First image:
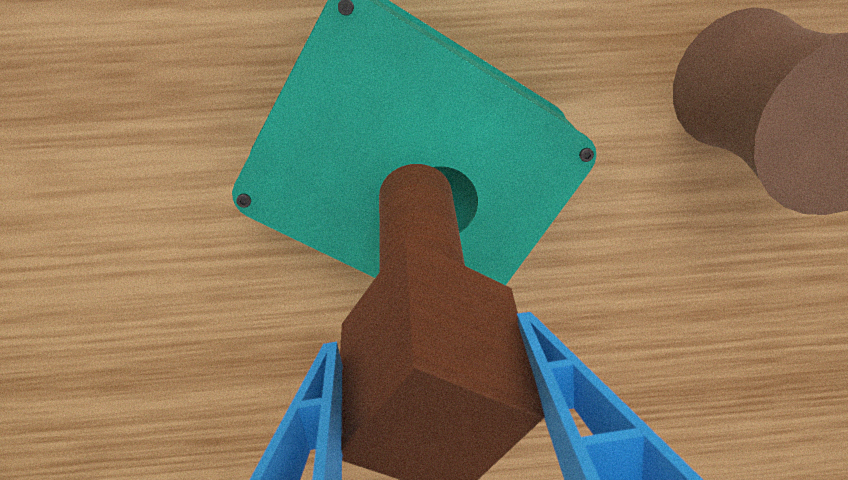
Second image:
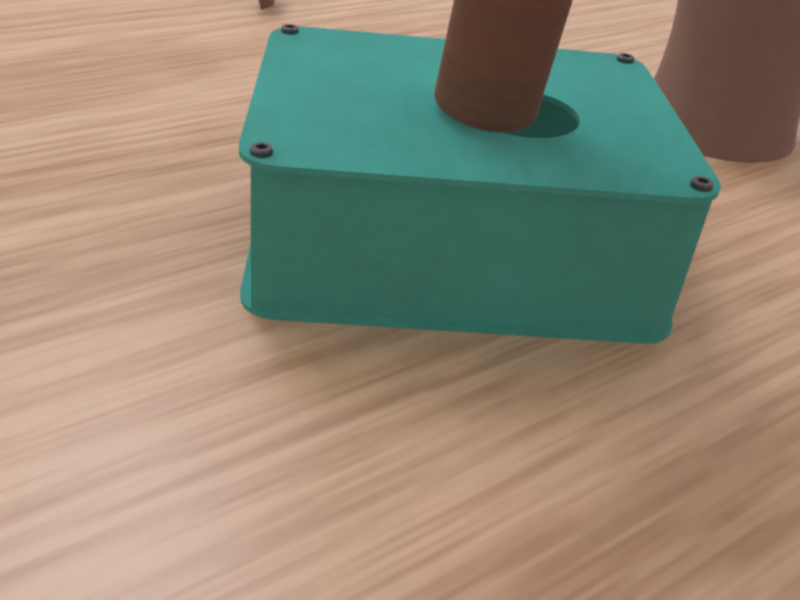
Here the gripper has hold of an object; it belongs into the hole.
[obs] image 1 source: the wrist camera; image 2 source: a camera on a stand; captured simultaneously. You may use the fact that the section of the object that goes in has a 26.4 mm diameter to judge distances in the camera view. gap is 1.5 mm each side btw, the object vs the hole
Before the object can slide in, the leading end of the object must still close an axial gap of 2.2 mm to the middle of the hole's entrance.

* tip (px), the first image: (415, 196)
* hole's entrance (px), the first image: (438, 204)
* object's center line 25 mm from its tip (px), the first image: (419, 235)
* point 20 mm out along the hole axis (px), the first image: (444, 226)
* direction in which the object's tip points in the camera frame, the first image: [-0.06, -0.59, 0.81]
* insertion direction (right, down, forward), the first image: [-0.09, -0.45, 0.89]
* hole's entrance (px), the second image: (522, 112)
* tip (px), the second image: (485, 102)
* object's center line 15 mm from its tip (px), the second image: (500, 48)
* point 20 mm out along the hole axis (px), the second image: (536, 34)
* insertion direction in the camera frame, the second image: [-0.09, 0.81, 0.58]
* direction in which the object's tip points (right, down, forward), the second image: [-0.16, 0.71, 0.69]
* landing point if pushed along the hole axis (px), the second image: (484, 110)
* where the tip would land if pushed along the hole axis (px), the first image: (415, 193)
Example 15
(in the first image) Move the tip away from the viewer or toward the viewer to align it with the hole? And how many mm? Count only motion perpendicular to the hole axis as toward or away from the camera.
6.1 mm away
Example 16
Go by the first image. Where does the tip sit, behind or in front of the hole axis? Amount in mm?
6.1 mm in front
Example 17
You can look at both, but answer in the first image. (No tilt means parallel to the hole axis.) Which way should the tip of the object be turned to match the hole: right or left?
Left
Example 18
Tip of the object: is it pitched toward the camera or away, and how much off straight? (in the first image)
Toward, 9°
